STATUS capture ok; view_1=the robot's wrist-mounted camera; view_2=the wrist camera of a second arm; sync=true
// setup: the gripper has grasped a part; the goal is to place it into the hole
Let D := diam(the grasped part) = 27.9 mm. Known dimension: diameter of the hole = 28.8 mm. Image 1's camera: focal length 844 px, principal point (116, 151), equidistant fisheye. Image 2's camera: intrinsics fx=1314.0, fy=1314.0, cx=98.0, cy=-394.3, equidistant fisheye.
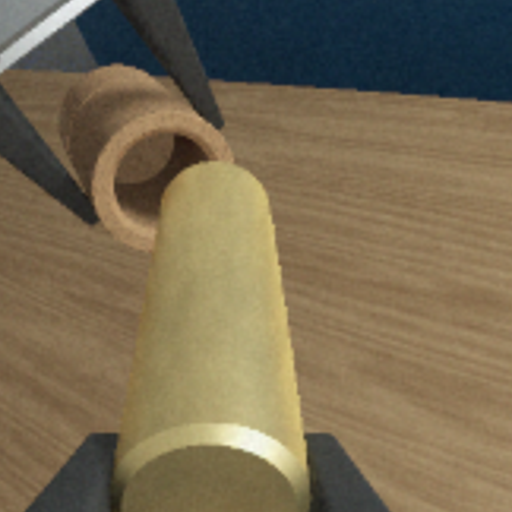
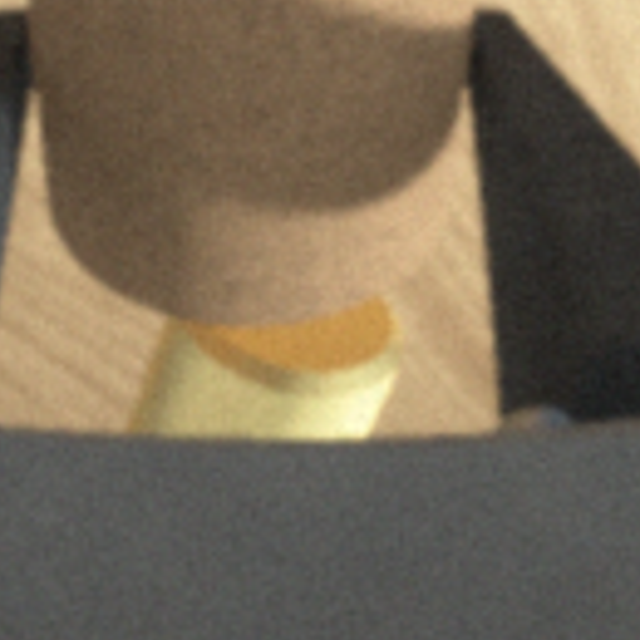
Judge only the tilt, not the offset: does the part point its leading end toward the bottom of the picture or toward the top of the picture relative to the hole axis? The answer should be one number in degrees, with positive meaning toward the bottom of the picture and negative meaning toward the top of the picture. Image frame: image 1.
-2

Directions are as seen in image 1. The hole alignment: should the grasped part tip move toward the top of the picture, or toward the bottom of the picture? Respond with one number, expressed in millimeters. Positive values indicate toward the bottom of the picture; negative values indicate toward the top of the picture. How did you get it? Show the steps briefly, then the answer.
Leading end at (214, 211), hole at (165, 184)
Gap along the axis ≈ 23.8 mm
Pushed straight in, it lands at (189, 182)
Its miss has a component of 0.0 px toward the bottom of the picture
Scale that way ≈ 3.4 px/mm
Offset = 0.0 / 3.4 = 0.0 mm
So: 0.0

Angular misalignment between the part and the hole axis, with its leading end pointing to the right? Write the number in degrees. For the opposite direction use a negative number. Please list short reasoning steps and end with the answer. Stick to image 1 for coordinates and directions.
Leading end at (214, 211)
50 mm back along its center line: (214, 301)
If it were straight, that would be at (287, 292)
The difference has a component of 69.9 px to the left
At about 4.69 px/mm, that's 69.9 / 4.69 = 14.9 mm
Its back end leans asin(14.9 / 50) = 17° that way, so its leading end points to the right
So: 17
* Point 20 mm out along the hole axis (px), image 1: (184, 208)
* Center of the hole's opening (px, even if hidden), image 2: (248, 182)
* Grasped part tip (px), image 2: (295, 305)
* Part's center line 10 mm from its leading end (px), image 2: (271, 364)
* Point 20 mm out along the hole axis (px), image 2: (246, 308)
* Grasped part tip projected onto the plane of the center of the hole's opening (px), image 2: (303, 156)

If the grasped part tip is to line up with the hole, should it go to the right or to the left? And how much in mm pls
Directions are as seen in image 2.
Left, 5.6 mm

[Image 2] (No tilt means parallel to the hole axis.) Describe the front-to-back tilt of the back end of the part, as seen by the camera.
Leaning toward the camera

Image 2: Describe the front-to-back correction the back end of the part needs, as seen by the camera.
Leaning away from the camera
